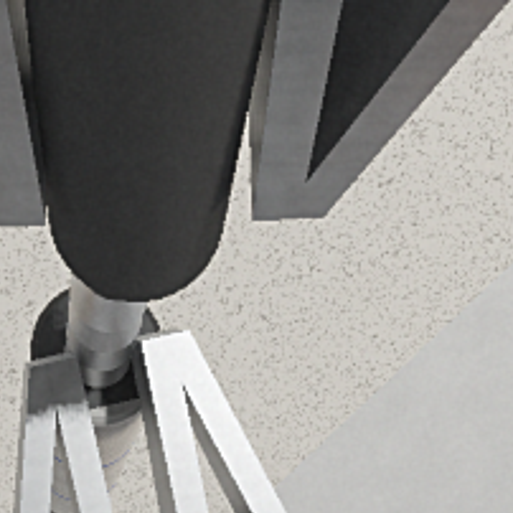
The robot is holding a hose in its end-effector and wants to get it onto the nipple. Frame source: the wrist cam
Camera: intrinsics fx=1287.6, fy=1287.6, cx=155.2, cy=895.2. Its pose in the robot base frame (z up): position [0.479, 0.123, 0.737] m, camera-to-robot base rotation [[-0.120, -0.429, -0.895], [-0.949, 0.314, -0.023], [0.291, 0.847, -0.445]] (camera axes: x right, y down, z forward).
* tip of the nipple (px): (114, 264)
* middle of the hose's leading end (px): (136, 212)
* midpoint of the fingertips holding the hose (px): (147, 146)
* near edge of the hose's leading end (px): (118, 302)
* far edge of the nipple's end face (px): (121, 229)
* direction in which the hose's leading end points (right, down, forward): [-0.04, -0.09, 1.00]
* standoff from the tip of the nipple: 7.4 mm
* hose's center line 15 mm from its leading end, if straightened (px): (159, 104)
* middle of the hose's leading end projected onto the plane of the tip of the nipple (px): (128, 251)
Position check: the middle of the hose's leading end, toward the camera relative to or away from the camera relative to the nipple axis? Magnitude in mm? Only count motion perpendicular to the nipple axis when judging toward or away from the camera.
away, 1.0 mm
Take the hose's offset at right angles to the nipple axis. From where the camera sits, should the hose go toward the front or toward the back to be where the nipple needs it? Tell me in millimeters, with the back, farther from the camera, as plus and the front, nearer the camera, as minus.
-1.0 mm
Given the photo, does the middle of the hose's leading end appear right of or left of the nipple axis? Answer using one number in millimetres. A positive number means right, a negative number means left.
0.7
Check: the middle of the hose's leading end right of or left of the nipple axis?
right
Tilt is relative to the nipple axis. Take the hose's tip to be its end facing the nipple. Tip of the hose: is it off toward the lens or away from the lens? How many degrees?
Toward the lens, 5°
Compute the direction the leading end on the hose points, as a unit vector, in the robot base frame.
[-0.85, -0.02, -0.53]
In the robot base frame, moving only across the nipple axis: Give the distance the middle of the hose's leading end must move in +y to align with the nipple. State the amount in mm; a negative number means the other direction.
1.1
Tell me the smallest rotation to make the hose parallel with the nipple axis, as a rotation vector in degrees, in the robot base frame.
[1, -6, -1]
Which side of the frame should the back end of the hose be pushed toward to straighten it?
Right
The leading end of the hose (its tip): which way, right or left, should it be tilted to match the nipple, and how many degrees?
Left, 4°
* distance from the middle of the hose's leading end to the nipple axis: 1.2 mm
